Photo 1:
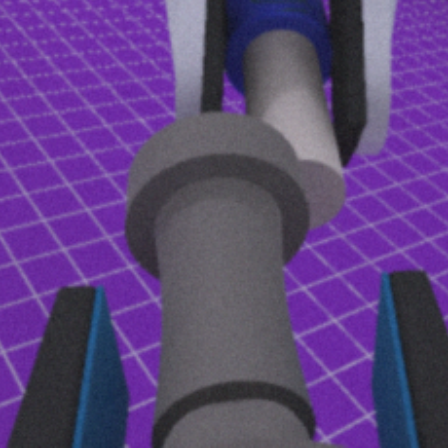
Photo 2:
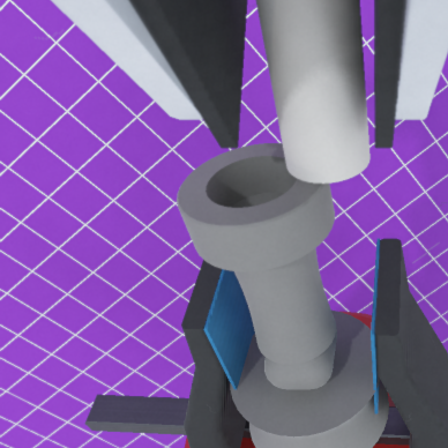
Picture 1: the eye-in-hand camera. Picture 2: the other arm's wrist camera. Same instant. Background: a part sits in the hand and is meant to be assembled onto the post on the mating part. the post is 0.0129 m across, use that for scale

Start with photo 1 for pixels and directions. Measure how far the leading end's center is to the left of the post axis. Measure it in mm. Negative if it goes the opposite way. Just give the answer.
+11.0
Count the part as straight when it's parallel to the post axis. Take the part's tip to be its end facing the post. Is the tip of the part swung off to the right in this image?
No.
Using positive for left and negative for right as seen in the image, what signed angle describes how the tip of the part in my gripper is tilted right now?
3°
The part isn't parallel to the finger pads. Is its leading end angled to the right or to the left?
left
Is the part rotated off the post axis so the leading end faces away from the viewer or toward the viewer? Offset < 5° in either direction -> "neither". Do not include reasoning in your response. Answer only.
neither
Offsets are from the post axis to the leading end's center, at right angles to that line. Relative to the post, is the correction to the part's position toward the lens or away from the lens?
Away from the lens
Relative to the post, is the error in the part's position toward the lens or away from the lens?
Toward the lens
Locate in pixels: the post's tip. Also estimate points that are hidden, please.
(298,196)
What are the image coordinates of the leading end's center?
(215,180)
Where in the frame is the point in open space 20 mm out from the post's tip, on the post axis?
(316,320)
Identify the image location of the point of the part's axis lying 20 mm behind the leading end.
(224,304)
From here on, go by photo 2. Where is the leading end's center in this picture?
(252,180)
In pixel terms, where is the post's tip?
(328,159)
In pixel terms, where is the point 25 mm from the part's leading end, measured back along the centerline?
(286,296)
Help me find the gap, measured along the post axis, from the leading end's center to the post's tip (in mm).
0.6
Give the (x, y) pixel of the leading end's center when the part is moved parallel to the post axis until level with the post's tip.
(251,176)
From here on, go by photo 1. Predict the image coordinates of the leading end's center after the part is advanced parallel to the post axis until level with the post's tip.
(215,177)
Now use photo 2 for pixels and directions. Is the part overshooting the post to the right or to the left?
left
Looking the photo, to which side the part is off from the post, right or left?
Left
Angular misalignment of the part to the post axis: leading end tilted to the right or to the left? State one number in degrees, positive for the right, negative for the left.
-2
